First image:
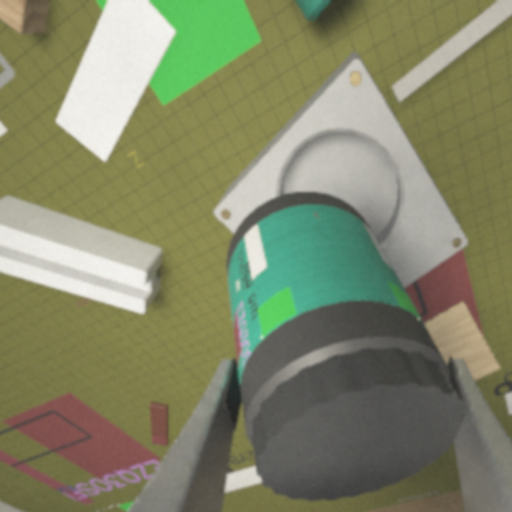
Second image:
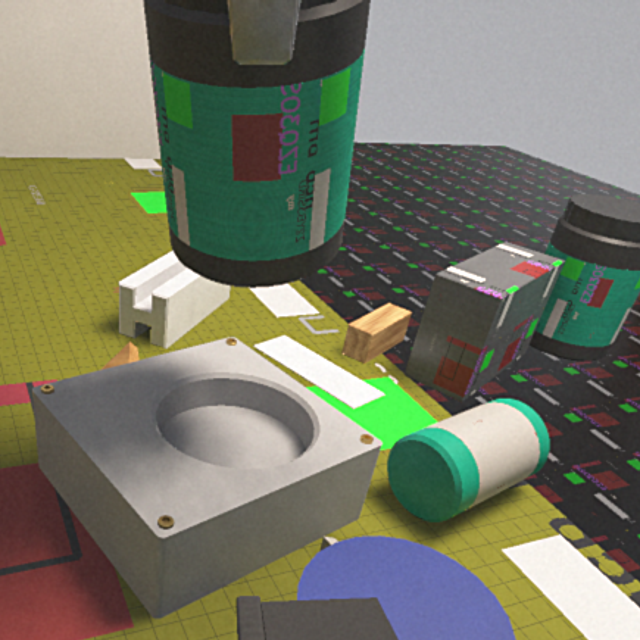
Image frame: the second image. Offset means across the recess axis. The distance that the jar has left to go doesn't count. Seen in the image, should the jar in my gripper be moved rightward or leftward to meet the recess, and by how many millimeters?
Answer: Rightward, 1.7 mm
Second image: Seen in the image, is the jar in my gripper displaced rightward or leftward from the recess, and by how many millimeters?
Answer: Leftward, 1.7 mm
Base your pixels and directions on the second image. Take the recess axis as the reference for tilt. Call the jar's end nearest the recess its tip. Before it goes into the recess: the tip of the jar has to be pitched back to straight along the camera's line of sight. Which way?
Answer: Toward the lens
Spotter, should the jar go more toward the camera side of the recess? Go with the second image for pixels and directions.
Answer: Yes
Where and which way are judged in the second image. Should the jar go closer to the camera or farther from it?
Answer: Closer
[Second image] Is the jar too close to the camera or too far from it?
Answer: Too far
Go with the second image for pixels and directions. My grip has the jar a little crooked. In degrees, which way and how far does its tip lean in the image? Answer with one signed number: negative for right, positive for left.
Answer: -7°
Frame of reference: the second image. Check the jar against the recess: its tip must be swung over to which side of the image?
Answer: Left
